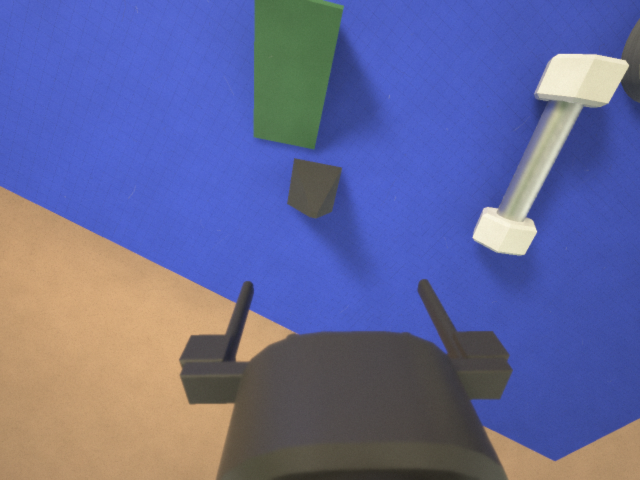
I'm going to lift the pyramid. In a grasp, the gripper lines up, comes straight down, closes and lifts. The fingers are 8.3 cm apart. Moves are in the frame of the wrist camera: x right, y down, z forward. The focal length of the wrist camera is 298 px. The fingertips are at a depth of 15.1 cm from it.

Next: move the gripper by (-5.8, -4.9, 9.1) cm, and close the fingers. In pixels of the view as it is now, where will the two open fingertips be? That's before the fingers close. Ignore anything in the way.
(207, 209) and (310, 208)

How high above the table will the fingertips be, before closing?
5.6 cm

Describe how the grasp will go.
A finger hits the pyramid on the way in.

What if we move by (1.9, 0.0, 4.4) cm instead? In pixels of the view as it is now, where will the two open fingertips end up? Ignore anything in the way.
(297, 276) and (424, 275)

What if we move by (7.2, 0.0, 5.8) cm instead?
(375, 274) and (492, 273)

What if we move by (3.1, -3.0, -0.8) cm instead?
(315, 228) and (487, 226)

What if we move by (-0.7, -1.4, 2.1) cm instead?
(249, 257) and (393, 255)
